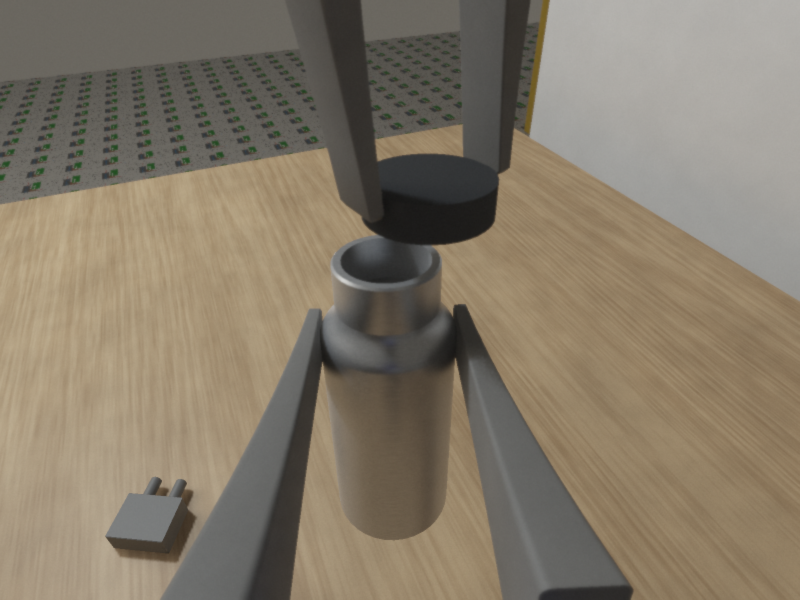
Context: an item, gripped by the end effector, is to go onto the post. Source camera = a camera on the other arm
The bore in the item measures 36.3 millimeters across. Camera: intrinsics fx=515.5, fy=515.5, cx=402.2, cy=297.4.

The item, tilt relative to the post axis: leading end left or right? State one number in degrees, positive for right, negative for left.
0
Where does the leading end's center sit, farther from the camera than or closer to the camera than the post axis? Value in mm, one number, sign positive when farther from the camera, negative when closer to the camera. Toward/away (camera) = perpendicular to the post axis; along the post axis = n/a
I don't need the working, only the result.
-2.0
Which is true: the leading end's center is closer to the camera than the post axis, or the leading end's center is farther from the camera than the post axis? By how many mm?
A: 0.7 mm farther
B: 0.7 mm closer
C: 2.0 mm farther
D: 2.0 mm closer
D
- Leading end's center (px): [427, 214]
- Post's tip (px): [386, 259]
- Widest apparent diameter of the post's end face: 108 px
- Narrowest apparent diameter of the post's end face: 54 px
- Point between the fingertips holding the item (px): [427, 188]
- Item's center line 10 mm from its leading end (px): [428, 181]
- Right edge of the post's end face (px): [439, 258]
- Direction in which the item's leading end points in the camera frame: [0.01, 0.83, 0.56]
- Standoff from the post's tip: 16.1 mm
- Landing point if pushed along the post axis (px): [426, 262]
